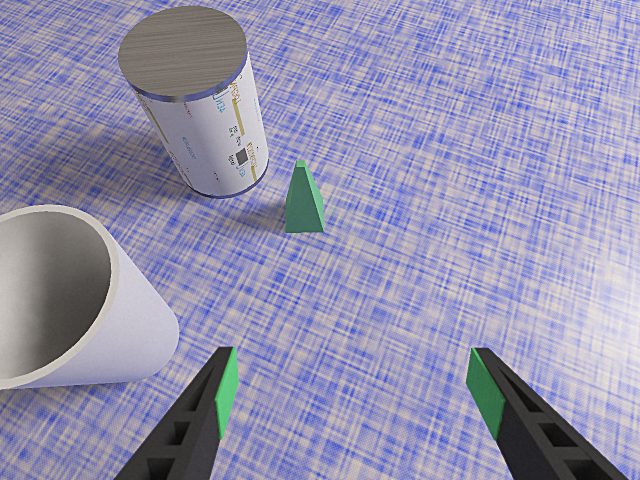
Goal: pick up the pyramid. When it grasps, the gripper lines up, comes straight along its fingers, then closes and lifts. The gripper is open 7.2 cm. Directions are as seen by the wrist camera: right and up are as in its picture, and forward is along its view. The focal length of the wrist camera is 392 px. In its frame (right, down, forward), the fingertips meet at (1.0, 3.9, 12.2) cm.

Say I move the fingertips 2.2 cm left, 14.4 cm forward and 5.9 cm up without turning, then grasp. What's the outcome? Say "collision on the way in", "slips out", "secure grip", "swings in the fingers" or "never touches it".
never touches it
